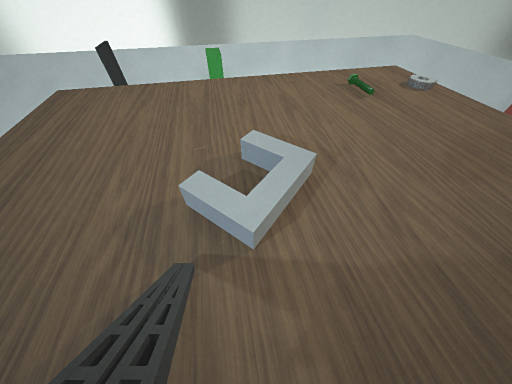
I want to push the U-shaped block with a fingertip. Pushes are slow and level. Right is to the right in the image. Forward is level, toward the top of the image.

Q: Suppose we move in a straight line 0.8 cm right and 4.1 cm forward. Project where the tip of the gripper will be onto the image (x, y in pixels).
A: (211, 204)

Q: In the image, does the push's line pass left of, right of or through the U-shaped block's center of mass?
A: Left of it

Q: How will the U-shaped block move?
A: It slides, and turns clockwise by about 10° (seen from above).
